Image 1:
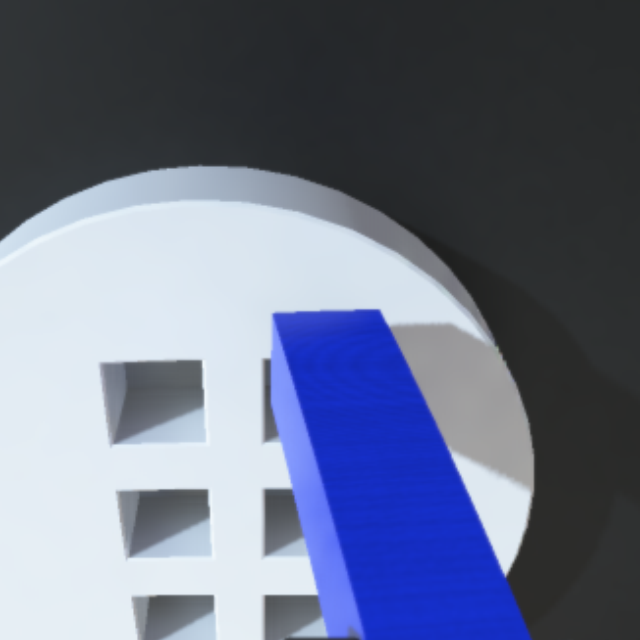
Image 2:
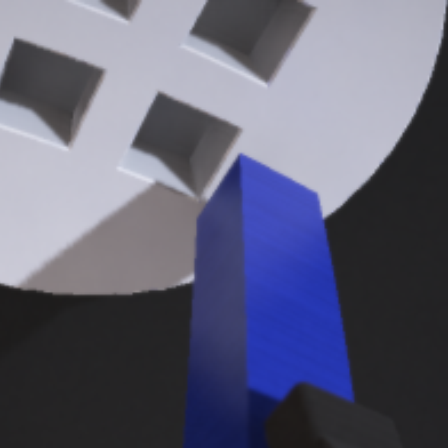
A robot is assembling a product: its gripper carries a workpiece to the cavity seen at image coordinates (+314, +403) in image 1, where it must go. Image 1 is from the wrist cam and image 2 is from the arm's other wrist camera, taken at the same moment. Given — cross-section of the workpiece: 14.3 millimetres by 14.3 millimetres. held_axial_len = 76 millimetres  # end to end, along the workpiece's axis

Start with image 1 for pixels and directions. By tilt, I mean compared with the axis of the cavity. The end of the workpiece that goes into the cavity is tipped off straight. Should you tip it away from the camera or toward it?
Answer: away

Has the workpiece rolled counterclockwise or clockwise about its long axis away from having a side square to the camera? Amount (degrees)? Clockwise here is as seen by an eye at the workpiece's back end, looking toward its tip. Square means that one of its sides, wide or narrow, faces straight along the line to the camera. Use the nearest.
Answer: 19.5 degrees clockwise
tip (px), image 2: [256, 205]
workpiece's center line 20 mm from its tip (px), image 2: [261, 277]

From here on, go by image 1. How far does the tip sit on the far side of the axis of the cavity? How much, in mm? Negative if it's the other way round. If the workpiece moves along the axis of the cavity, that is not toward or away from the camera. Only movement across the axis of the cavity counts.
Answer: -13.2

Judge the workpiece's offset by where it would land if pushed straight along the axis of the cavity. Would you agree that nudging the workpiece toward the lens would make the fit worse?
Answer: Yes
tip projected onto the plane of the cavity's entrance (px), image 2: [247, 181]
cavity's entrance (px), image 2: [179, 148]
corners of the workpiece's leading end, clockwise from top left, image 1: [271, 312], [379, 309], [371, 396], [270, 401]

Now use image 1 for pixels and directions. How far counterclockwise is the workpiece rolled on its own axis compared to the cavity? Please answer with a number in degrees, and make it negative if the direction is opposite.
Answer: 0.0
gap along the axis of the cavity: 9.6 mm
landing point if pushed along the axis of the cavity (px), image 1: [320, 326]

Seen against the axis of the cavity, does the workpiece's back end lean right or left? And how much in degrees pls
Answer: 6.9 degrees right

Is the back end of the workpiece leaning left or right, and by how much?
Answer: Right, 6.9°
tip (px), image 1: [323, 355]
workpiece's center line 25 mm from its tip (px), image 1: [363, 466]

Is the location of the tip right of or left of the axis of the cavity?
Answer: right

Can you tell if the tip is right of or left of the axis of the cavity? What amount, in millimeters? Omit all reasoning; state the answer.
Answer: 2.1 mm right

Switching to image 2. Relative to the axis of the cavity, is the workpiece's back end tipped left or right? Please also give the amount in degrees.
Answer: 7.8 degrees left

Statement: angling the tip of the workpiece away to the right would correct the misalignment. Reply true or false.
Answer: false
